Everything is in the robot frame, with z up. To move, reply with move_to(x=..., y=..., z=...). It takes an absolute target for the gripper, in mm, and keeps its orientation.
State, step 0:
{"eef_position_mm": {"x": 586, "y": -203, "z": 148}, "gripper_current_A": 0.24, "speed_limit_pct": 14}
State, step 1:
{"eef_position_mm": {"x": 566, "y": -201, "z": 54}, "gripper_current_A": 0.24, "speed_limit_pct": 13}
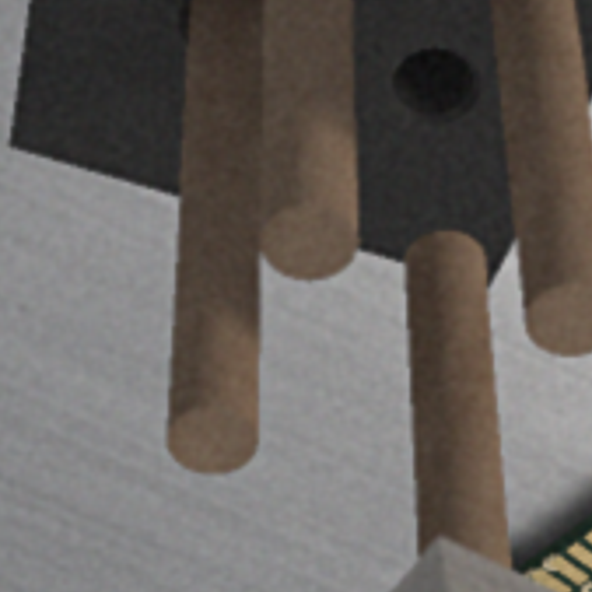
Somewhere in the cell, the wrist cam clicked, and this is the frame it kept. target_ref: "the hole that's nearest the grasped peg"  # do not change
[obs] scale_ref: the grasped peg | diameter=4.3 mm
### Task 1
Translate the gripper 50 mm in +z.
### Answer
move_to(x=566, y=-201, z=104)

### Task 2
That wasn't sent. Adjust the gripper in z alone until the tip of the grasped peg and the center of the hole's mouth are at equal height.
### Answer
move_to(x=566, y=-201, z=38)

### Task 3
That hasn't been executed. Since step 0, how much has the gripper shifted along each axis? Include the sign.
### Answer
{"x": -20, "y": 2, "z": -94}
